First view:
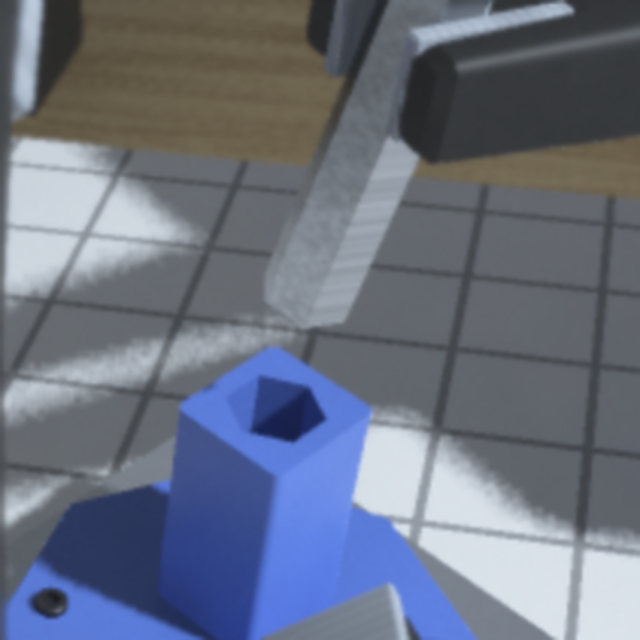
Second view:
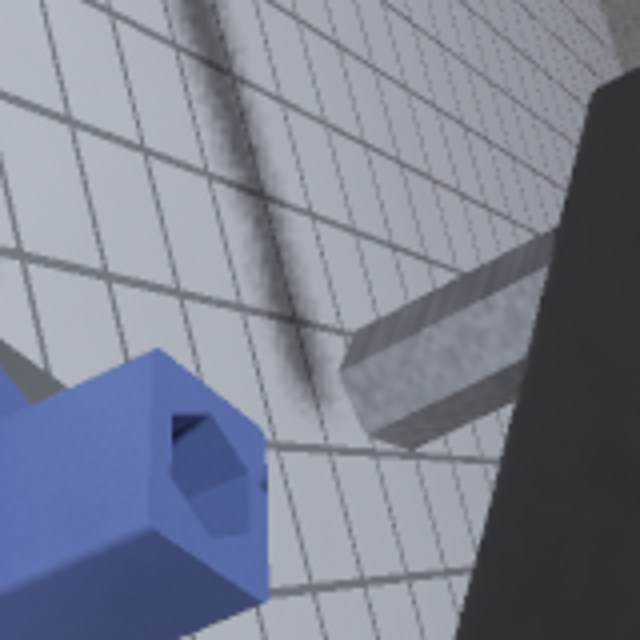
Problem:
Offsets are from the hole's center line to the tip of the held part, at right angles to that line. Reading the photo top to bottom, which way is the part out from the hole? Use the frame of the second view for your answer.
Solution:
Toward the top
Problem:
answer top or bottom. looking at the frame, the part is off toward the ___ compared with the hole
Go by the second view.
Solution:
top
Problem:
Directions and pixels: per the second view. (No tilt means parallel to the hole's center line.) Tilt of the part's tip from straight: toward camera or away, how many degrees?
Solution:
Away, 10.6°
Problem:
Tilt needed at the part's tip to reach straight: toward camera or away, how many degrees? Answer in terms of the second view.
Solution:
Toward, 10.6°
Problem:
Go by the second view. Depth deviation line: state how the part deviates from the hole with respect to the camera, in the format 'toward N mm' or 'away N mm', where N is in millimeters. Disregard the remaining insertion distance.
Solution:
toward 1.3 mm
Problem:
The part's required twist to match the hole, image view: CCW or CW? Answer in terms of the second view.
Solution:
CCW
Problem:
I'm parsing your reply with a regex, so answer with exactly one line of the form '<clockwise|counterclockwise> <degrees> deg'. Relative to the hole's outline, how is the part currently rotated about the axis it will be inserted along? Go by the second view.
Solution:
clockwise 19.7 deg
